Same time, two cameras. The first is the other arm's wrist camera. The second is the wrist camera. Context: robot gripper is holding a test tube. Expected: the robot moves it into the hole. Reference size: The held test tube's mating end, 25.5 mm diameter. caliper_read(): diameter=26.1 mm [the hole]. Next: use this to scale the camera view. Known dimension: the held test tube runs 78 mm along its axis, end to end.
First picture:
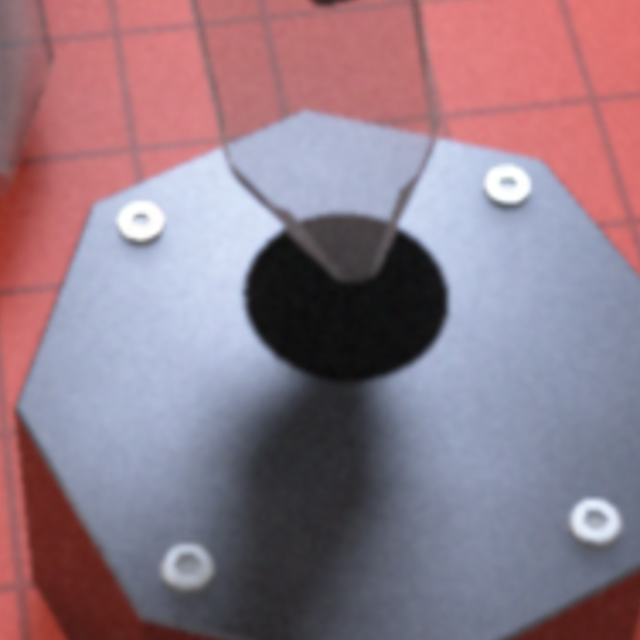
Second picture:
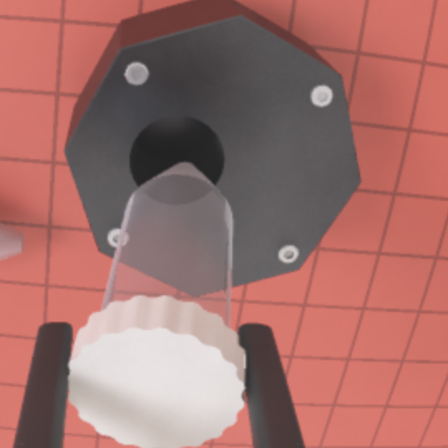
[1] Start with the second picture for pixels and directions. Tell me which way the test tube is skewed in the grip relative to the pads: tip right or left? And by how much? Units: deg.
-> 7° right
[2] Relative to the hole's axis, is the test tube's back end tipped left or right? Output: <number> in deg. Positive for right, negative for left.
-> -9
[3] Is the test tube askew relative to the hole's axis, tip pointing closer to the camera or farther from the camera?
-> Closer
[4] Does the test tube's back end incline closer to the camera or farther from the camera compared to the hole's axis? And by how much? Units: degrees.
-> 6° farther
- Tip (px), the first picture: (354, 261)
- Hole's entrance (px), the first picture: (346, 295)
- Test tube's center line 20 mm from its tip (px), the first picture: (333, 149)
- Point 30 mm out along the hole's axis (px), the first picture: (356, 145)
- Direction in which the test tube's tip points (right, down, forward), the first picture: [0.17, 0.73, 0.66]
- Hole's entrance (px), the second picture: (177, 161)
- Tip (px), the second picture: (185, 172)
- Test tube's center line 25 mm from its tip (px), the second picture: (178, 226)
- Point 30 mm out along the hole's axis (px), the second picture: (184, 207)
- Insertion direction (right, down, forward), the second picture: [0.02, -0.42, 0.91]
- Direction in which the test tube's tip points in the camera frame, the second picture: [0.15, -0.53, 0.83]
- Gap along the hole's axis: 9.0 mm
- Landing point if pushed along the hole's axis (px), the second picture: (182, 160)
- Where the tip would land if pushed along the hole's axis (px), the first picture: (351, 304)
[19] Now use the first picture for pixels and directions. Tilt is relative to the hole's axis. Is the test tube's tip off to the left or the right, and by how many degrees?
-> The right, 10°
